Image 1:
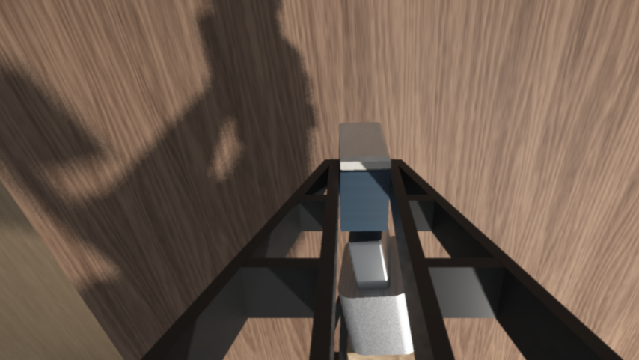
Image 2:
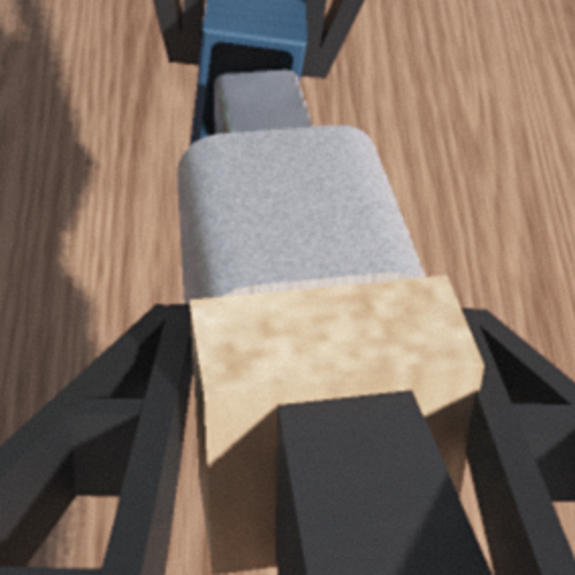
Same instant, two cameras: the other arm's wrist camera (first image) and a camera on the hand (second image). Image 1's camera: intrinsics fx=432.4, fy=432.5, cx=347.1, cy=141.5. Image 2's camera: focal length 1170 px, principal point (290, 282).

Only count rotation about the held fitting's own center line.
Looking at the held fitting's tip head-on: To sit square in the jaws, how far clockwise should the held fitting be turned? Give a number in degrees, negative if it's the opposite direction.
0
